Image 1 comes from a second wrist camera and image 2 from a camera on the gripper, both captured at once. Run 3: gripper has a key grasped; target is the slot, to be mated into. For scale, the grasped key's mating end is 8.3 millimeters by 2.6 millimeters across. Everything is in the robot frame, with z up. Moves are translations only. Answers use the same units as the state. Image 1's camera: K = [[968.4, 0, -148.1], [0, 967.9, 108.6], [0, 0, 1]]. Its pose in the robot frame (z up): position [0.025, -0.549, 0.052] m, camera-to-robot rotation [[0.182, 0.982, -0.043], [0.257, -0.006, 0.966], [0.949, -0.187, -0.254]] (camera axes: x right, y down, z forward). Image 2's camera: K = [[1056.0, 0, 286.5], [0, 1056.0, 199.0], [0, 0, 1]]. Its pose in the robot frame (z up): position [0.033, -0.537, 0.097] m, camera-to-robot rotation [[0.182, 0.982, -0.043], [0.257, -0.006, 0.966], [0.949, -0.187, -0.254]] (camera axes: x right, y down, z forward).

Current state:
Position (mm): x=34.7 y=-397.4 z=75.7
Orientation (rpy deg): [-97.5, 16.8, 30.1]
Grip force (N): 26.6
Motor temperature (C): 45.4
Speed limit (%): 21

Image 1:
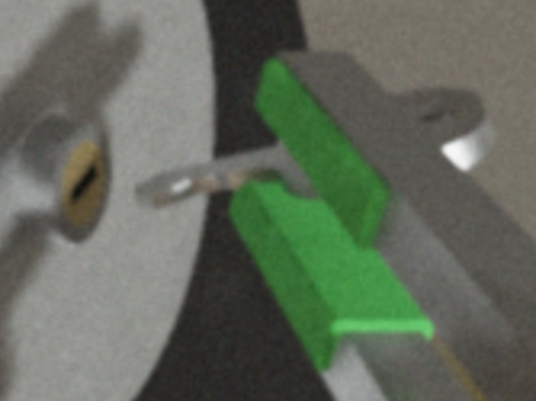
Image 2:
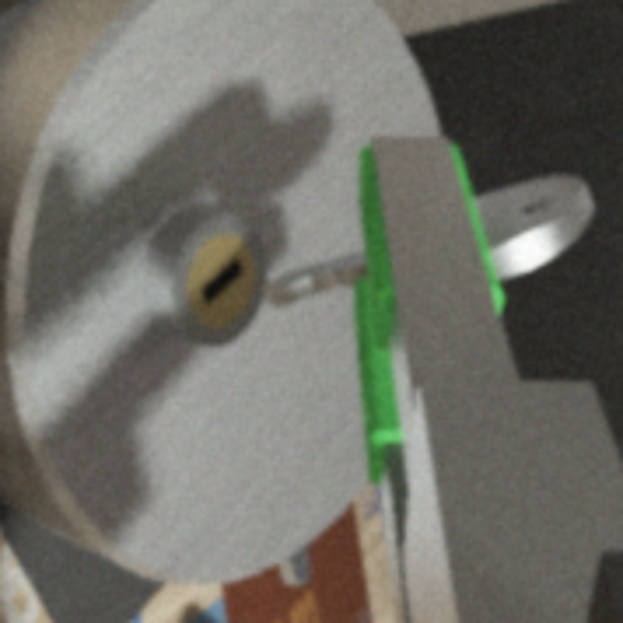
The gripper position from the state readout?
x=34.7 y=-397.4 z=75.7
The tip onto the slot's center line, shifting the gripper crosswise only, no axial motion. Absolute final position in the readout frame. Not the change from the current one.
x=34.2 y=-397.0 z=76.0
